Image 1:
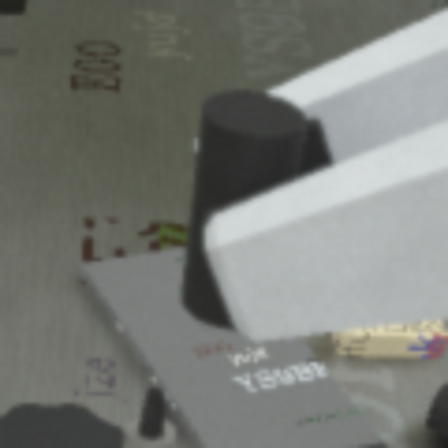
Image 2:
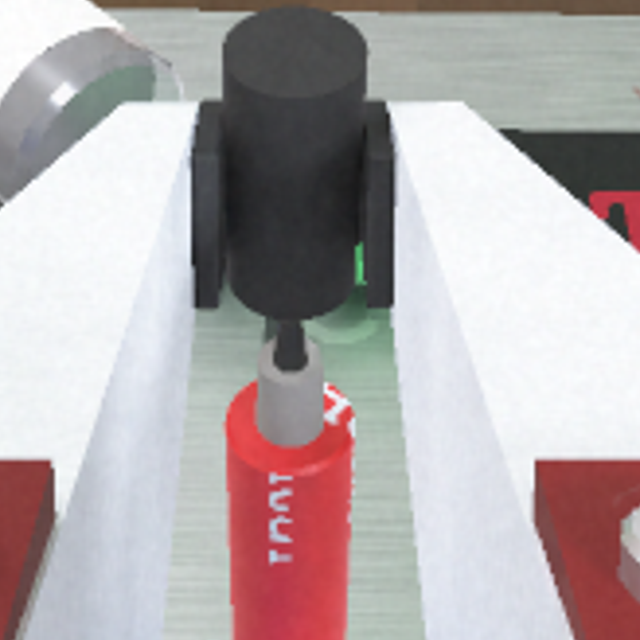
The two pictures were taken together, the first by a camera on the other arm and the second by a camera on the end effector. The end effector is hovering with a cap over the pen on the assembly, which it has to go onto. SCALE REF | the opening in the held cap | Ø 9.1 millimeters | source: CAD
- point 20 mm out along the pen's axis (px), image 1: (168, 270)
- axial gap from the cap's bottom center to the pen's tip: 15.4 mm
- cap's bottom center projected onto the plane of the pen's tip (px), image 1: (215, 395)
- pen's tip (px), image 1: (155, 392)
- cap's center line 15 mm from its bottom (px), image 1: (241, 205)
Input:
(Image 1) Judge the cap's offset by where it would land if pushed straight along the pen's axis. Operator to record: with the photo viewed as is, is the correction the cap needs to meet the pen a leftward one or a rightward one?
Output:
Leftward
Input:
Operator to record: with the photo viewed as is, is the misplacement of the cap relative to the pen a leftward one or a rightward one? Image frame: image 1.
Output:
Rightward
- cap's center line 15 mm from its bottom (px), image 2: (293, 161)
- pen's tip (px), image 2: (290, 317)
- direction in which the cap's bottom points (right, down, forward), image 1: [-0.07, 0.72, 0.69]
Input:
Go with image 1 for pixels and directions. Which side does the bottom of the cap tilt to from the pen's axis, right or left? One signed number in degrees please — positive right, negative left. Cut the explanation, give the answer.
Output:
0
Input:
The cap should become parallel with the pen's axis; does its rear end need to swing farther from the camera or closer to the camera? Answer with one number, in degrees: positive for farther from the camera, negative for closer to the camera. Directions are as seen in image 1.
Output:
0
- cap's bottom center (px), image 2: (291, 274)
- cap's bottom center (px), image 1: (228, 303)
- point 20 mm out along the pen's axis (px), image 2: (291, 181)
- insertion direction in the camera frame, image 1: [-0.07, 0.71, 0.70]
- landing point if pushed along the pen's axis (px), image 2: (290, 377)
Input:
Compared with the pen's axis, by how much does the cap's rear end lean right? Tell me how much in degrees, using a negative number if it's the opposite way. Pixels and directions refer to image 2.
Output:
0
